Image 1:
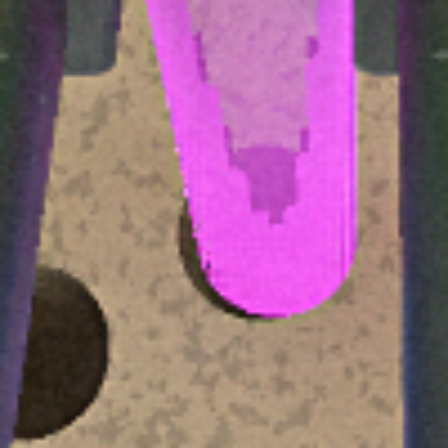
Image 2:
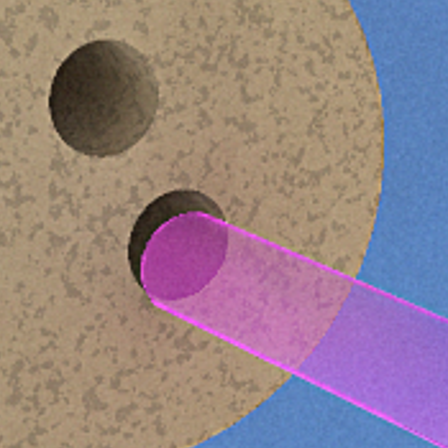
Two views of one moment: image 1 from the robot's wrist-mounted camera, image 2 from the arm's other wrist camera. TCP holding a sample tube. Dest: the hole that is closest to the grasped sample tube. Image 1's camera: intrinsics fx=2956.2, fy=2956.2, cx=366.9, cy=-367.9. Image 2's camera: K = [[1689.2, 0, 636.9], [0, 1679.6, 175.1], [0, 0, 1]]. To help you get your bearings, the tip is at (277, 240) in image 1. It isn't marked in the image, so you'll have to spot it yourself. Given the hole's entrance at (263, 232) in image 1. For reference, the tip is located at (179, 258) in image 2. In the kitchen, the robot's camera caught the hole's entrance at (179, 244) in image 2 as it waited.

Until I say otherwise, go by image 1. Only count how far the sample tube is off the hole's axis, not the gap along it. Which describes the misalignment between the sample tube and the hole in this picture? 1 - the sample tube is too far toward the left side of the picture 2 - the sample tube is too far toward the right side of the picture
2
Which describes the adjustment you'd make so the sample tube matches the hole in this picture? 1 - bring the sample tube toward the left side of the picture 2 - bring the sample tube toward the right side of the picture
1
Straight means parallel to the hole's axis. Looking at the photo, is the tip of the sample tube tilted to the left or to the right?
To the left.
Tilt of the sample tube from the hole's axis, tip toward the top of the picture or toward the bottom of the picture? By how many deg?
down, 7°
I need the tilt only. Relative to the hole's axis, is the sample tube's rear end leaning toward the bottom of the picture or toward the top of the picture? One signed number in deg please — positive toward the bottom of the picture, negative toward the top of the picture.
-7
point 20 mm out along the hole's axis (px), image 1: (205, 189)
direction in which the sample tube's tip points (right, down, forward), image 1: [0.00, 0.43, 0.90]
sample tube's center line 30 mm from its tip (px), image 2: (396, 359)
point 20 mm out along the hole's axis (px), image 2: (297, 286)
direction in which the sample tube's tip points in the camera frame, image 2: [-0.79, -0.28, 0.54]
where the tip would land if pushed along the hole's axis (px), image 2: (173, 256)
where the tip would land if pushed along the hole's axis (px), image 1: (280, 242)
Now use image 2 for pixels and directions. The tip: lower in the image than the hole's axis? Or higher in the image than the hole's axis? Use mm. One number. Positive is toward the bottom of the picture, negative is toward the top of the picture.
1.3
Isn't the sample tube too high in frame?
No
